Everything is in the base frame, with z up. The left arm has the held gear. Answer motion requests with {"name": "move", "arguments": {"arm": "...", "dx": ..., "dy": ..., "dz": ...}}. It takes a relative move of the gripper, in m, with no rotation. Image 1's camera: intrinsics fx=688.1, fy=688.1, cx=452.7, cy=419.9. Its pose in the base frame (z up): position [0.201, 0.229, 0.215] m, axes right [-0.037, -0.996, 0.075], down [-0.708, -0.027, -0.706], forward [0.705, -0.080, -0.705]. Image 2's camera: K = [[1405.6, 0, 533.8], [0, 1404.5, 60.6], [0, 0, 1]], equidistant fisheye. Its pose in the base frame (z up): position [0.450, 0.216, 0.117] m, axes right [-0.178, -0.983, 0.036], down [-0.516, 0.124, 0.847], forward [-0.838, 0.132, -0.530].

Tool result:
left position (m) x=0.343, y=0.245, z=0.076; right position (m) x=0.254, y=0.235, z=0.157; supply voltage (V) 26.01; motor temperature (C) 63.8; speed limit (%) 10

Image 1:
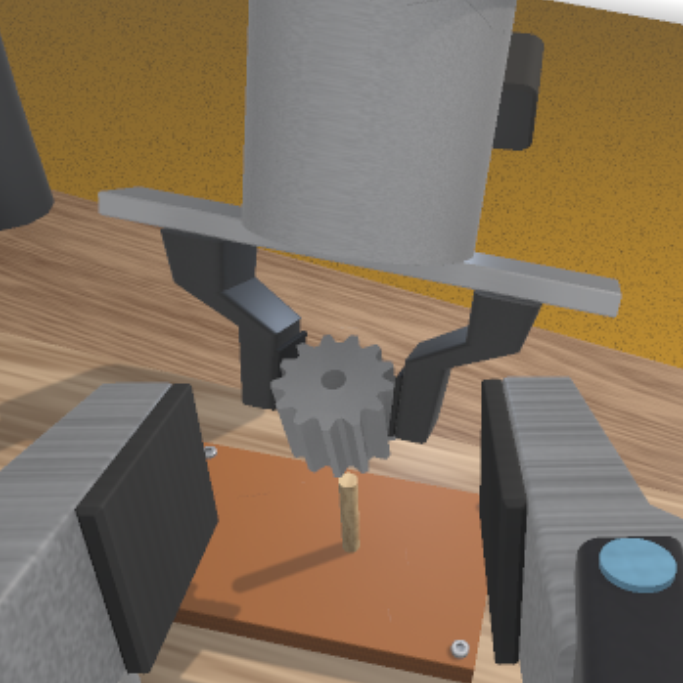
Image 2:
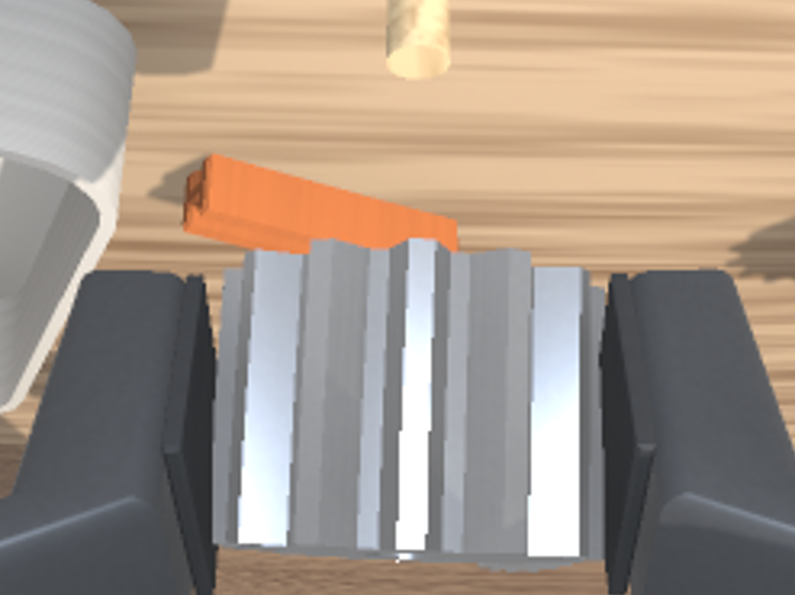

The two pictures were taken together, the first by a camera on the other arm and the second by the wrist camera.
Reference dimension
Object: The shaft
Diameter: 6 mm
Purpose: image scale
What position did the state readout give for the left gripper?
x=0.343, y=0.245, z=0.076
